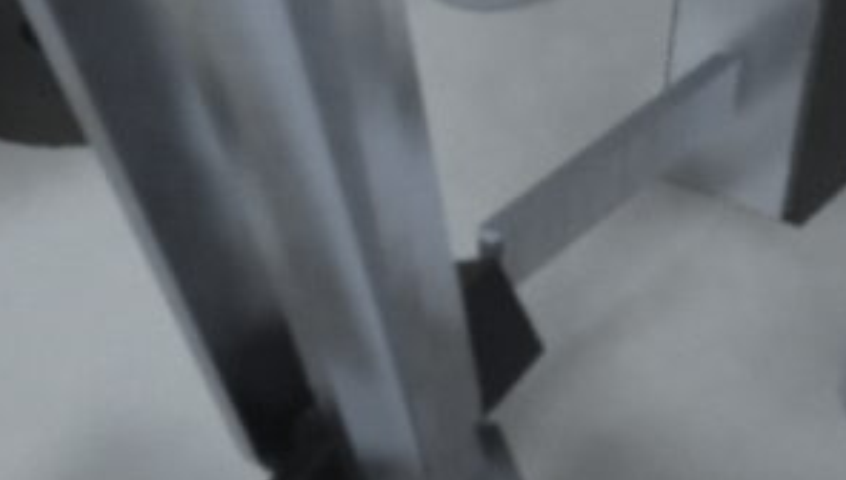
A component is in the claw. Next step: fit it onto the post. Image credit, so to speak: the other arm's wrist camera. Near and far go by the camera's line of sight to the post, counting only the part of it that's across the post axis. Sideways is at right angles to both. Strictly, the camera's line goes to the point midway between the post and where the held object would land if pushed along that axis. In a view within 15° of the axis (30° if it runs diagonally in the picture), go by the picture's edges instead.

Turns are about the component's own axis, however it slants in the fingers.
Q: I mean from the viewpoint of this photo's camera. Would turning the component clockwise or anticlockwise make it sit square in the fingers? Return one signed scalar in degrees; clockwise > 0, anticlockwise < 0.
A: 28
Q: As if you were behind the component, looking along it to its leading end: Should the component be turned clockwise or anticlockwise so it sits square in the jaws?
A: clockwise
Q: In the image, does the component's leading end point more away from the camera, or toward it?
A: away
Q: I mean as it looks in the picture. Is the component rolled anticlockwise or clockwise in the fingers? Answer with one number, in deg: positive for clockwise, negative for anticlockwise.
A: -28
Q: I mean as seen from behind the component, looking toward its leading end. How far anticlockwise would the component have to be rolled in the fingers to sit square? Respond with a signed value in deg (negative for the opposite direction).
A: -28
